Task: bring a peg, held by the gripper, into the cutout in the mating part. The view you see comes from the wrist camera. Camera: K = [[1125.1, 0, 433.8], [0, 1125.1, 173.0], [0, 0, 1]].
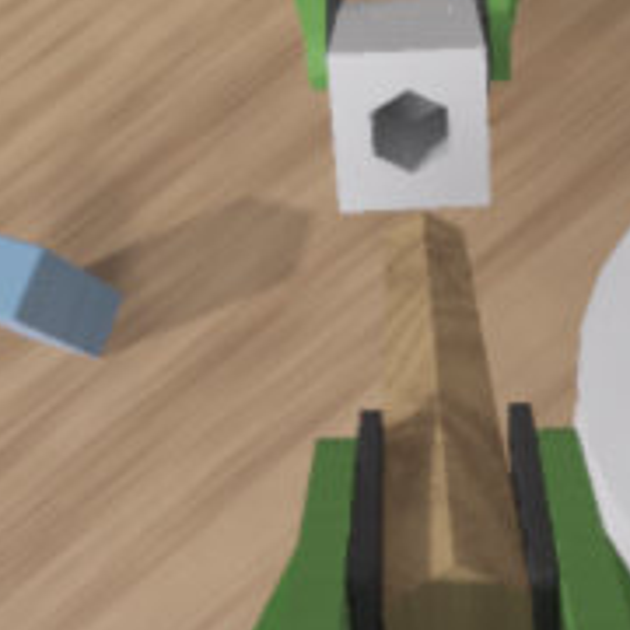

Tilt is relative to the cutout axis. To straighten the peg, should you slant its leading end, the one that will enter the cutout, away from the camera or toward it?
toward
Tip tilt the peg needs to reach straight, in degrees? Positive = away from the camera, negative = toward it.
-4°
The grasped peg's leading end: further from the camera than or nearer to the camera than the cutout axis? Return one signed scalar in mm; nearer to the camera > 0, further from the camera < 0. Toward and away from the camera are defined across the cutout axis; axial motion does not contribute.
-9.2
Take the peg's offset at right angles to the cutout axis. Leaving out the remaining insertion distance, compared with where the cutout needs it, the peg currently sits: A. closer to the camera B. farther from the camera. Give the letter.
B
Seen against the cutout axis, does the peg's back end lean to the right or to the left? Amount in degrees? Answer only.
Right, 1 degree
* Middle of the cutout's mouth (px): [410, 132]
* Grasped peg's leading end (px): [425, 252]
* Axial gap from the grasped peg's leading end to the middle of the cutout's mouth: 25.7 mm
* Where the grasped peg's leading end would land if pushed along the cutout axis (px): [424, 185]
